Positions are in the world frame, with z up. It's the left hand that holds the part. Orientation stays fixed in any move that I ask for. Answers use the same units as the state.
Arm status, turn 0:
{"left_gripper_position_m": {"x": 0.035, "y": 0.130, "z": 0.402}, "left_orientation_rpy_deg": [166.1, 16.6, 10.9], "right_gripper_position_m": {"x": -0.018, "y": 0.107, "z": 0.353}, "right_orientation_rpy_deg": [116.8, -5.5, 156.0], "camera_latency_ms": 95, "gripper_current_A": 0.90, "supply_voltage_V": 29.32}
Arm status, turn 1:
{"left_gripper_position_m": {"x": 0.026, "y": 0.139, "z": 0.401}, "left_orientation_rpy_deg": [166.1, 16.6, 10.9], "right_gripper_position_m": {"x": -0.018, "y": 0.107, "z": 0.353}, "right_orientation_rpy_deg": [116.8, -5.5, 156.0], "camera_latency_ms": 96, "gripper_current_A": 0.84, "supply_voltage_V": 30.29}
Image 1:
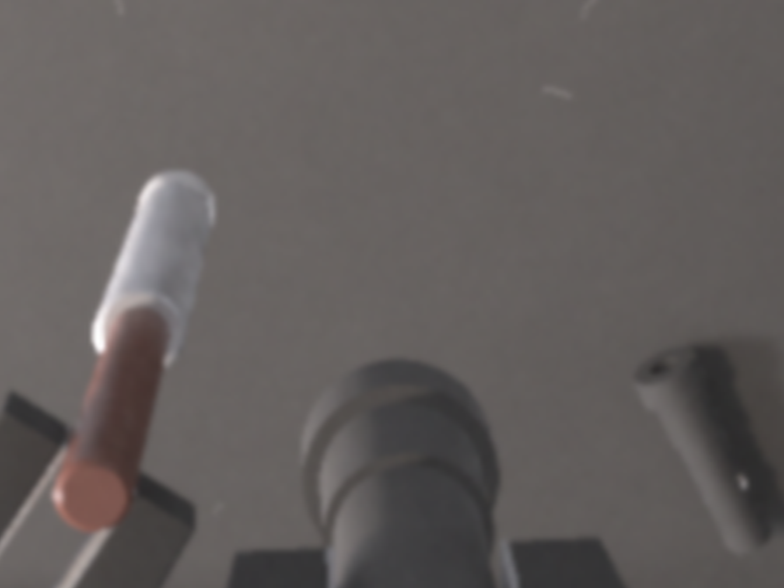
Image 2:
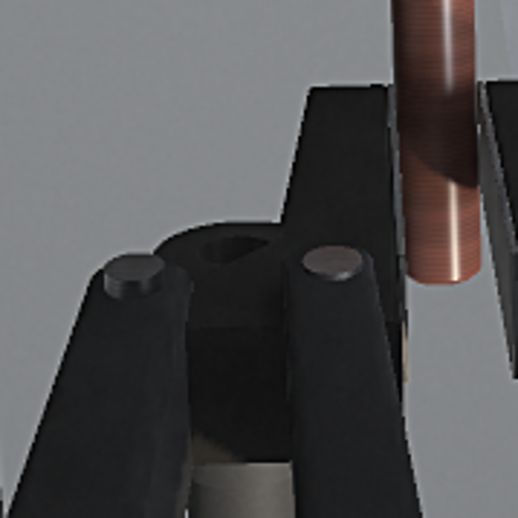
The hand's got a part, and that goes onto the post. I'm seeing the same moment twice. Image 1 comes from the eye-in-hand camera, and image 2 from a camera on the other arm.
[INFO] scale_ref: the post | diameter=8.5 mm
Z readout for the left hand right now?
0.401

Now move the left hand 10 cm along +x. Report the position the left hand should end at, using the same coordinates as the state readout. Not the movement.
{"x": 0.126, "y": 0.139, "z": 0.401}
